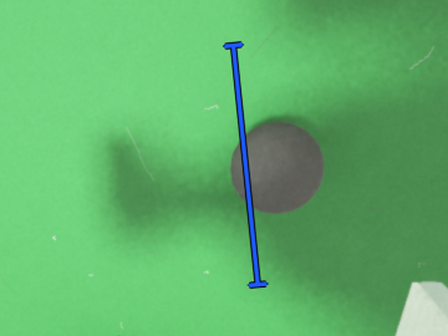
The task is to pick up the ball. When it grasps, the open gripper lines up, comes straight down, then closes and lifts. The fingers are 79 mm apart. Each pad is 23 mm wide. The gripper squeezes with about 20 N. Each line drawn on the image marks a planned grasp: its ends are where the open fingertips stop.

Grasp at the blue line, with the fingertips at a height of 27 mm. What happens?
It slips out of the fingers as they lift.
